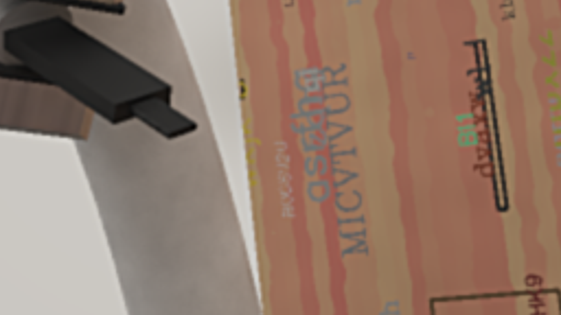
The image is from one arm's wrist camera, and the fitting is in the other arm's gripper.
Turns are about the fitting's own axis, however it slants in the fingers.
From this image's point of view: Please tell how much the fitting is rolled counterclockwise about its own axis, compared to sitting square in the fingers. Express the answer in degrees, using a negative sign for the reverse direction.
15
